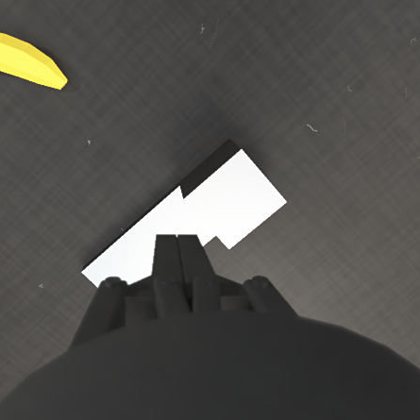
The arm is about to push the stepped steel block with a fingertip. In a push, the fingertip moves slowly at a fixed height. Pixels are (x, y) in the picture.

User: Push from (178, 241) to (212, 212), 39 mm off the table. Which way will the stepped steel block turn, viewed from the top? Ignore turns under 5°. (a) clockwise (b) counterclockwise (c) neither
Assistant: c
